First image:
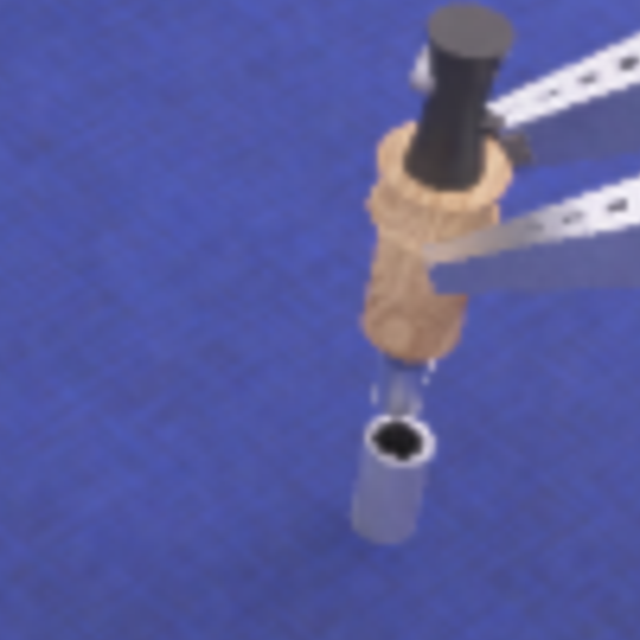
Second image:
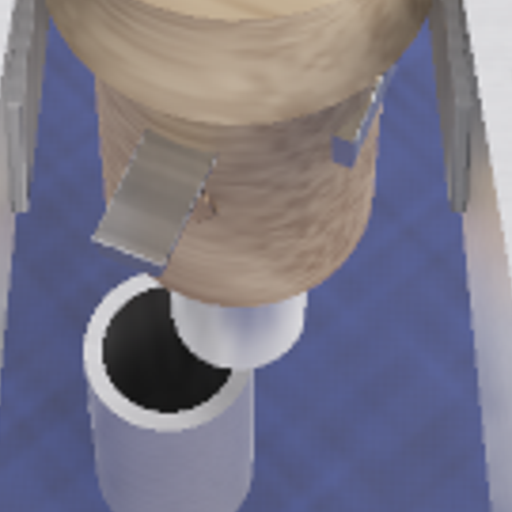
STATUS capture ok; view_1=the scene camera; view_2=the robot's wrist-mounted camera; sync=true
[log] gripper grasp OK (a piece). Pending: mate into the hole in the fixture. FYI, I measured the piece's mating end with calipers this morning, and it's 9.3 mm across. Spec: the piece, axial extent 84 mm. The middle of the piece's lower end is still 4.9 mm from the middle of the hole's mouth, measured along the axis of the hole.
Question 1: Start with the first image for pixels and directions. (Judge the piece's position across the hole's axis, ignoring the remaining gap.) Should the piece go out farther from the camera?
No
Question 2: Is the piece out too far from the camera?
Yes
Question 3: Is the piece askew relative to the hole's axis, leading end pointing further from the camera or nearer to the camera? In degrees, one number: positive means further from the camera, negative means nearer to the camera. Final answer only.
0.0
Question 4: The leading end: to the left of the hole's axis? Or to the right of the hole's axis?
Left
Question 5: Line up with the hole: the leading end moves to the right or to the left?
Right
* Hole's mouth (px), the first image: (399, 439)
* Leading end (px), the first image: (396, 400)
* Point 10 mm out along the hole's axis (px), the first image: (407, 400)
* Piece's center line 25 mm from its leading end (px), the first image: (417, 298)
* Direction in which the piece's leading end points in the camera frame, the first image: [-0.11, 0.75, 0.65]
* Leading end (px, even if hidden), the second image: (239, 308)
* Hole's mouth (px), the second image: (169, 348)
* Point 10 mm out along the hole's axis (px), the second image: (166, 284)
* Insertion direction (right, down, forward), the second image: [0.00, 0.64, 0.77]
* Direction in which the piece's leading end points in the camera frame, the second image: [0.00, 0.64, 0.77]
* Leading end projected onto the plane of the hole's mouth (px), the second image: (239, 339)
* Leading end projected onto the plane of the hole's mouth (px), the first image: (392, 419)
